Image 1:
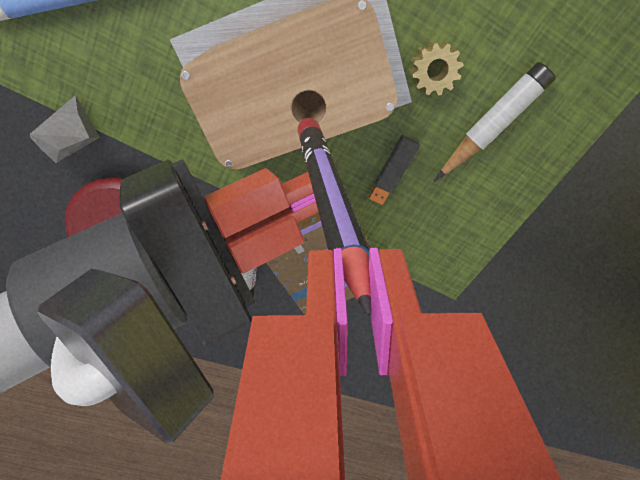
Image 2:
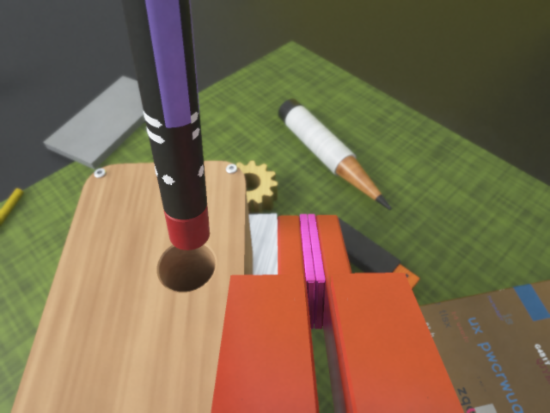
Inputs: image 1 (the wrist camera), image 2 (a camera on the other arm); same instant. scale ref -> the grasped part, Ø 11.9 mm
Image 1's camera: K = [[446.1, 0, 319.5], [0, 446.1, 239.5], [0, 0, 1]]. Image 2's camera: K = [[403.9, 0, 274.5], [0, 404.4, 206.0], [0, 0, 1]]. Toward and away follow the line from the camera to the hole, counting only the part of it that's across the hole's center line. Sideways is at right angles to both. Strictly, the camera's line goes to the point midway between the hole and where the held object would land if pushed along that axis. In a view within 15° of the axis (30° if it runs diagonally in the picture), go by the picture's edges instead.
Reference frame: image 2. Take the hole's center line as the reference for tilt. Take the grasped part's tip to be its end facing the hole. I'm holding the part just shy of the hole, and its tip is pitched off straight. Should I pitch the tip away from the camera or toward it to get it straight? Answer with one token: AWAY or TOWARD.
AWAY

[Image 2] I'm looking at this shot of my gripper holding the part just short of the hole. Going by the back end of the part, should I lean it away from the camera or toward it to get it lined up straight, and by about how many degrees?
Toward the camera, 4°

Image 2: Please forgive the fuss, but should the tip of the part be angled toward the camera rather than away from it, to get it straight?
No

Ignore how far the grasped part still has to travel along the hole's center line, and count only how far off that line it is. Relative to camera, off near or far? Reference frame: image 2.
Near

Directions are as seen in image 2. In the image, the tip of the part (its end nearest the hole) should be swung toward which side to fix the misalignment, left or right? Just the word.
right

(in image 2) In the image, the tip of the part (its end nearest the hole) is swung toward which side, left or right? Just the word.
left

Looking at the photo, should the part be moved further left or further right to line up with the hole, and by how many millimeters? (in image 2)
Further left, 4 mm
